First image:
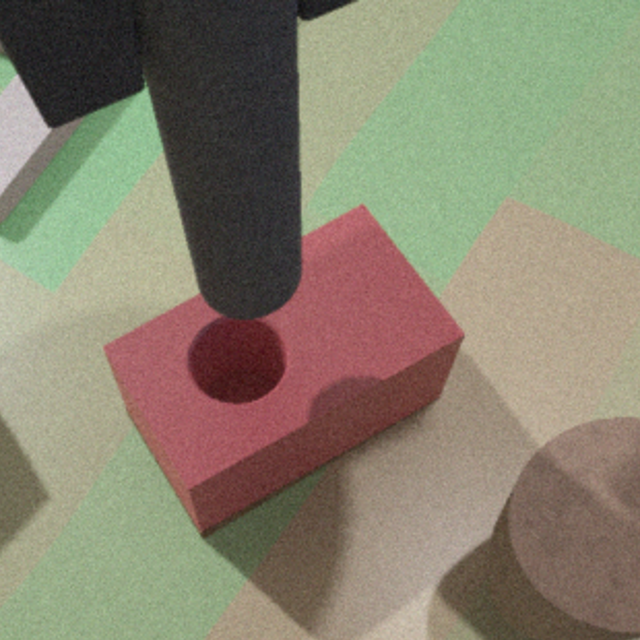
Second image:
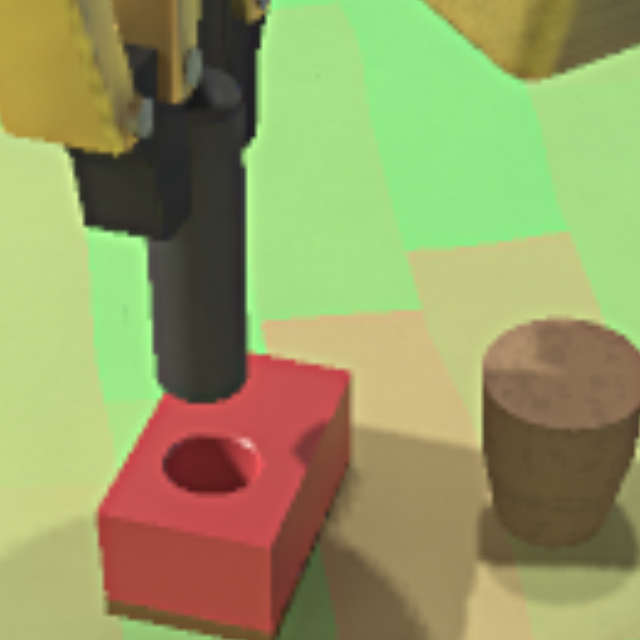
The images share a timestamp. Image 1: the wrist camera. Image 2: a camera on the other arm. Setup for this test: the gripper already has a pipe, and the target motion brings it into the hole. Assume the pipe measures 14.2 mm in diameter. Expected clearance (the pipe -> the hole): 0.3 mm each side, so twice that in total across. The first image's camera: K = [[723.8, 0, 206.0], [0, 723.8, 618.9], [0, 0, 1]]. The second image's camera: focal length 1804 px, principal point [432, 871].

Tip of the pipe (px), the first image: [249, 271]
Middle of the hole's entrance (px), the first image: [238, 358]
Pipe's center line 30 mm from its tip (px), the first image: [221, 67]
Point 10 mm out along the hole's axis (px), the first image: [234, 315]
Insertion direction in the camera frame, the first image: [0.10, 0.24, 0.97]
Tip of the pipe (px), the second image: [201, 372]
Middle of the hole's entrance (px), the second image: [212, 463]
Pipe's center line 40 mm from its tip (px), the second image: [191, 138]
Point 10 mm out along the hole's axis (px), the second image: [209, 410]
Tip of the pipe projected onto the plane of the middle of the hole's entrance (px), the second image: [206, 446]
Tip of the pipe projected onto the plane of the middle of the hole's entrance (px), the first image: [252, 335]
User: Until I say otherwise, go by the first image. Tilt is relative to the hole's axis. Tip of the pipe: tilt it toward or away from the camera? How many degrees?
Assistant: Toward, 4°
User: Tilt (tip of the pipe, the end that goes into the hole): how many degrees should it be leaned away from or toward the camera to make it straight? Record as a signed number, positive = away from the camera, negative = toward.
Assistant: -4°
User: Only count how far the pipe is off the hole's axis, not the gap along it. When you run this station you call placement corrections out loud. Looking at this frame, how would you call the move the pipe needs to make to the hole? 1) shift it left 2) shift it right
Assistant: 1
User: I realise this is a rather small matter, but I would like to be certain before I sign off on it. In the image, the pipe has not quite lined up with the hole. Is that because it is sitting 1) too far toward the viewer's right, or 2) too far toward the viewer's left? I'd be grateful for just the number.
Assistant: 1
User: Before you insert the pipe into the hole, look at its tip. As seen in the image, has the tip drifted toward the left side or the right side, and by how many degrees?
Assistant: The right side, 3 degrees
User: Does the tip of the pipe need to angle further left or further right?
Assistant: Further left
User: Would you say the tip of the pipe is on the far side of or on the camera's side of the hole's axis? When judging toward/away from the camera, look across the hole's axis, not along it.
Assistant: Far side
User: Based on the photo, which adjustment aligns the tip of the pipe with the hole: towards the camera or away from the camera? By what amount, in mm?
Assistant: Towards, 4 mm
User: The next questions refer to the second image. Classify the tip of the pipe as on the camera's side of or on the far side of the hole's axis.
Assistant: Far side
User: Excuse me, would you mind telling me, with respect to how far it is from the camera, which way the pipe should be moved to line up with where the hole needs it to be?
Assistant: Nearer the camera
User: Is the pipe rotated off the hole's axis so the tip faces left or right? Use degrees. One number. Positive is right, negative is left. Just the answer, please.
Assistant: -1
